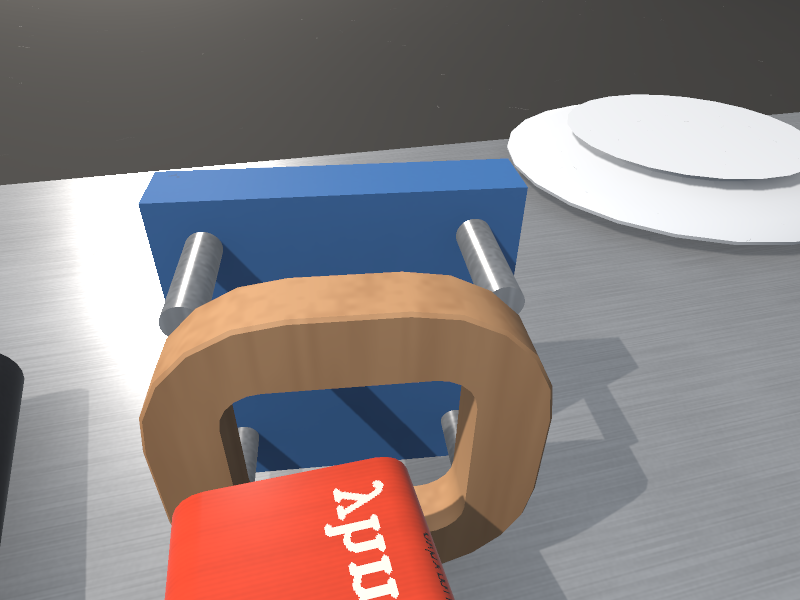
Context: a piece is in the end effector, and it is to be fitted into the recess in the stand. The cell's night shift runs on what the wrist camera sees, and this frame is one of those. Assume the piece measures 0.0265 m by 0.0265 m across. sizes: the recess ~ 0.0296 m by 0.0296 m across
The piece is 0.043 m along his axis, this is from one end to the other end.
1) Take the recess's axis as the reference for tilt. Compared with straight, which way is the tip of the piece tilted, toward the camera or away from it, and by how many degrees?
Away from the camera, 7°
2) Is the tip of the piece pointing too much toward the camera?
No
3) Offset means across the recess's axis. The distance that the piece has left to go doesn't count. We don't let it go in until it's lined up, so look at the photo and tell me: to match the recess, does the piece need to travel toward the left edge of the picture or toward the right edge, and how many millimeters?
Toward the right edge, 6 mm
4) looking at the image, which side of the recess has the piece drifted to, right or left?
left
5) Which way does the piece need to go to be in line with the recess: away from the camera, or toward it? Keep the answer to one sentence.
It needs to go toward the camera.
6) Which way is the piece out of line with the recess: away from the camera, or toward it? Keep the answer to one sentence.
It is out of line away from the camera.
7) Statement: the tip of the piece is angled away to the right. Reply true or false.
false
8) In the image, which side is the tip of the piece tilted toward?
Left
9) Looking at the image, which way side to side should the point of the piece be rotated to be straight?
Right
